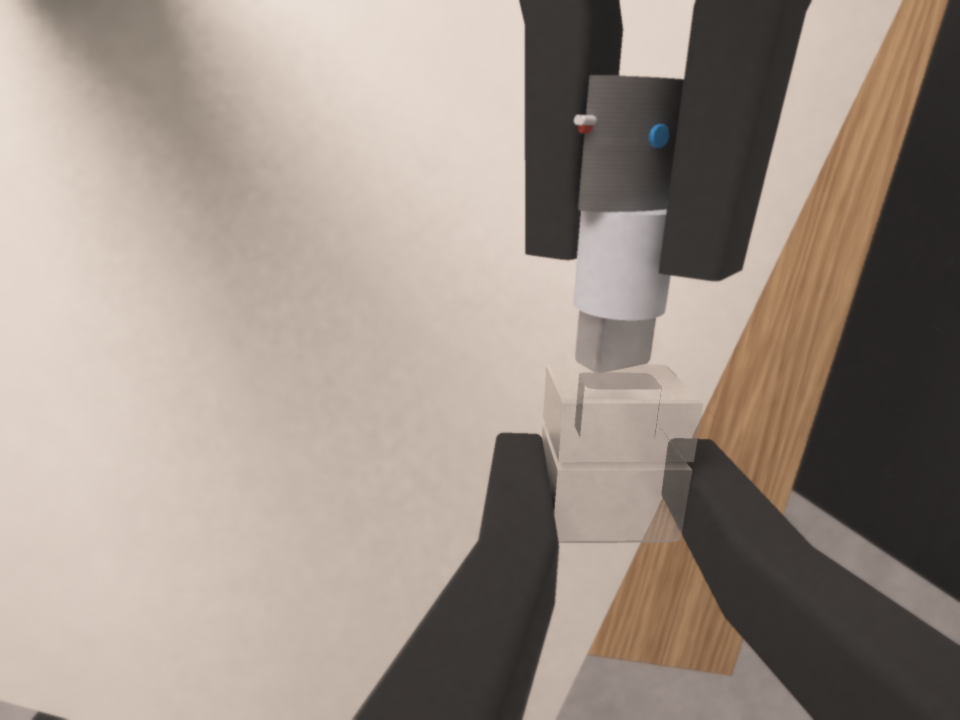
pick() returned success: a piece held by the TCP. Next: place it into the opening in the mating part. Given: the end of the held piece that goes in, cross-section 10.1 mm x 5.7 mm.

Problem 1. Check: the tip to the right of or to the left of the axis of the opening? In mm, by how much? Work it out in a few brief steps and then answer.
Tip at (612, 361), opening at (619, 380)
Gap along the axis ≈ 3.0 mm
Pushed straight in, it lands at (610, 380)
Its miss has a component of 9.3 px left
Scale that way ≈ 6.96 px/mm
Offset = 9.3 / 6.96 = 1.3 mm
Final answer: Left, 1.3 mm
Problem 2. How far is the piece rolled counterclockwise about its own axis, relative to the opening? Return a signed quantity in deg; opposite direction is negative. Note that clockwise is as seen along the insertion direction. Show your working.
Across its tip, its midline runs from (585, 367) to (637, 356)
Matched to the opening, that would run from (579, 361) to (644, 361)
So it's rolled about 25° counterclockwise
Final answer: 25
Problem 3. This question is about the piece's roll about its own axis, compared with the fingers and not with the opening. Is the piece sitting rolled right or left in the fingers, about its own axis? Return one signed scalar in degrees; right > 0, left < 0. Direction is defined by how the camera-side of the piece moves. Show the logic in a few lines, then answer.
Across its tip, its midline runs from (585, 367) to (637, 356)
Square in the fingers, that would run from (596, 371) to (626, 352)
So it's rolled about 25° left
Final answer: -25
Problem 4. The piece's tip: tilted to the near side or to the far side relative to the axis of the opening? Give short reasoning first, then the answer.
If it were straight, the piece would be seen about 71° from end-on
It's seen about 69° from end-on
Its back end leans 71 - 69 = 2° to the near side, so its tip points to the far side
Final answer: Far side
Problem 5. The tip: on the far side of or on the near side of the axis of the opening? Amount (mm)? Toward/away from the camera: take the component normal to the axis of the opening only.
Near side, 0.5 mm
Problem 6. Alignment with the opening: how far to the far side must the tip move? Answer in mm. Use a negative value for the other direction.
0.5
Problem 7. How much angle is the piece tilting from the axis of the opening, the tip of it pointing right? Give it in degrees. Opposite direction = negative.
-1
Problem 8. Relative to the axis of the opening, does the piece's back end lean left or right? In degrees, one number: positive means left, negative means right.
-1
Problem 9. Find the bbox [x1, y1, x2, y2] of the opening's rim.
[577, 372, 664, 389]
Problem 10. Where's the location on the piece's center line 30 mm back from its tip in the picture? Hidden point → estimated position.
(638, 141)
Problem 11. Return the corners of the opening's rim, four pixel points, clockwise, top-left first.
(577, 372), (649, 372), (664, 389), (586, 389)
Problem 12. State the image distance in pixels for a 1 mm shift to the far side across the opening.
2.4
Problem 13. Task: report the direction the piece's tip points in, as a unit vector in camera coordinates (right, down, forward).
[-0.02, 0.92, 0.40]
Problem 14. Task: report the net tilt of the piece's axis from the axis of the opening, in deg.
3°
